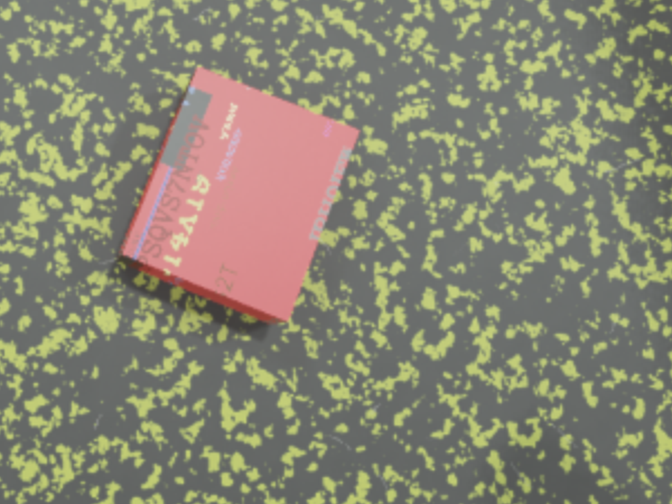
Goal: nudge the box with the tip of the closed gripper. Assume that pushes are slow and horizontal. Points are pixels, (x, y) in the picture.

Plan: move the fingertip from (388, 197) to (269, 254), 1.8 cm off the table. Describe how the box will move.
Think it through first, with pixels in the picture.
In the picture, it goes mostly left.
The center of mass is at (234, 197). Projected to the push's height, it's at (239, 194).
The push's line passes below the center of mass.
Pushing left, below the center of mass, turns it clockwise.
Answer: It slides, and turns clockwise by about 20° (seen from above).
